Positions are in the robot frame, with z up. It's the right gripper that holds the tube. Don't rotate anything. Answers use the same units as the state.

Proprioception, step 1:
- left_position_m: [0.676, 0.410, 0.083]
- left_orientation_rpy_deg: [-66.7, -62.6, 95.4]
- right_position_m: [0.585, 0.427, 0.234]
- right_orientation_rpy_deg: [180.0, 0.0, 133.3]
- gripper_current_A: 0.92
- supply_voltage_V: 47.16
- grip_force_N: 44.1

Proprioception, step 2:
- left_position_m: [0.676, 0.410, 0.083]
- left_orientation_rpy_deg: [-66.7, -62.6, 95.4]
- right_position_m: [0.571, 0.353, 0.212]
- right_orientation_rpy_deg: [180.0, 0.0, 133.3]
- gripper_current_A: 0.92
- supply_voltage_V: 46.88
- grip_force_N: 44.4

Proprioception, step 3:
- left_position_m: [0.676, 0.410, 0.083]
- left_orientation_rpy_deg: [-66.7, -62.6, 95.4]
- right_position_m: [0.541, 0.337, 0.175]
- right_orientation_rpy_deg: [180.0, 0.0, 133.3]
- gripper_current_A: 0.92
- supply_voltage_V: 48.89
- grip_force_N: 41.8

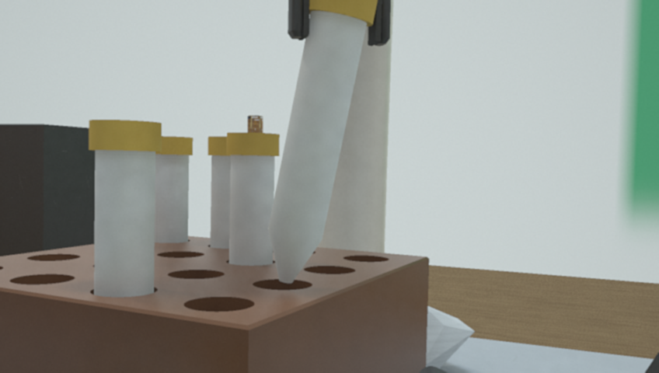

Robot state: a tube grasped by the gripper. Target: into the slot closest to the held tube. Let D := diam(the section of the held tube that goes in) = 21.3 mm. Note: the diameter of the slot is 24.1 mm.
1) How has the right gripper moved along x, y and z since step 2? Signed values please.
[-0.030, -0.016, -0.037]
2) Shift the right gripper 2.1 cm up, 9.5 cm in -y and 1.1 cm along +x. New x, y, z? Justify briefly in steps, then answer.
Now at [0.541, 0.337, 0.175]
Move by [0.011, -0.095, 0.021]
x: 0.541 + 0.011 = 0.552
y: 0.337 - 0.095 = 0.242
z: 0.175 + 0.021 = 0.196
Final answer: [0.552, 0.242, 0.196]
